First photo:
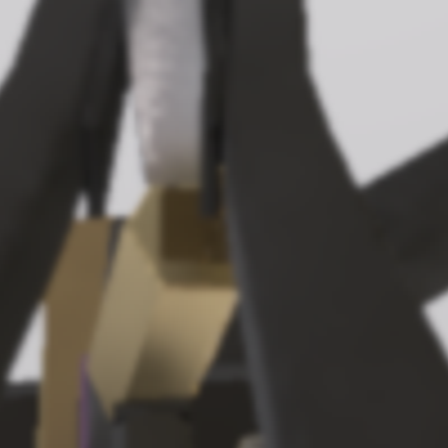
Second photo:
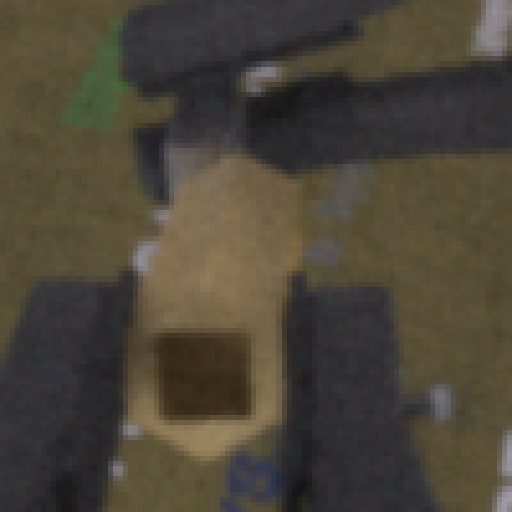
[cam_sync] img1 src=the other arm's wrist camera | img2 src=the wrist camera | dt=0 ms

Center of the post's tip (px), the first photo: [180, 150]
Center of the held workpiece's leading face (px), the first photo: [196, 224]
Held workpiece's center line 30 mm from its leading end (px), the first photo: [149, 360]
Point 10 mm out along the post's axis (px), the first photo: [185, 207]
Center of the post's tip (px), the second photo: [200, 176]
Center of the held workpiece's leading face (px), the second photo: [240, 216]
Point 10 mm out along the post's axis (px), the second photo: [192, 233]
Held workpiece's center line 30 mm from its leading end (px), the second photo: [206, 362]
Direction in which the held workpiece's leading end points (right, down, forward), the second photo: [0.03, -0.13, 0.99]
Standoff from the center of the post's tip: 5.5 mm
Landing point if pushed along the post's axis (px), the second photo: [243, 186]
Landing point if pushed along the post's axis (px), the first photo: [194, 193]
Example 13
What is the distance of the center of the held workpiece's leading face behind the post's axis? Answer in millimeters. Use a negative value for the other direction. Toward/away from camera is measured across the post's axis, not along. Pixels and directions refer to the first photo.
-4.1
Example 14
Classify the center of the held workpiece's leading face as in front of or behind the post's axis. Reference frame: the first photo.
In front
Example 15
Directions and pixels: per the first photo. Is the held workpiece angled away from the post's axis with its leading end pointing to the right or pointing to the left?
Right
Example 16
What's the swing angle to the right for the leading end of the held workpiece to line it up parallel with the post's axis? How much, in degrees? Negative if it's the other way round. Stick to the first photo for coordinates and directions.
-11.5
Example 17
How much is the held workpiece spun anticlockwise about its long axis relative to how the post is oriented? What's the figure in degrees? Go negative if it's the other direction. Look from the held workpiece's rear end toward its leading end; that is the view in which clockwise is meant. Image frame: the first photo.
-3.6
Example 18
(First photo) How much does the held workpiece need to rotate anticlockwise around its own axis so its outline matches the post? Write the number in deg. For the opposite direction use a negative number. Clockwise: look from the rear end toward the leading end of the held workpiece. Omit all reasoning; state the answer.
+3.6
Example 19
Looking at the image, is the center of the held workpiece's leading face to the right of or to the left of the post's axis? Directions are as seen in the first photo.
Right
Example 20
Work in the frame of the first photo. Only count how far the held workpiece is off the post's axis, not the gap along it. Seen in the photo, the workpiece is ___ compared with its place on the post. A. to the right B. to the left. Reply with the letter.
A
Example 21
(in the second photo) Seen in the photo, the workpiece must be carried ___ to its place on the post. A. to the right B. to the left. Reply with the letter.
B
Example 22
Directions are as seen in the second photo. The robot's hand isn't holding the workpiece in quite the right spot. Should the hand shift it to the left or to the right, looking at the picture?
It should shift it to the left.
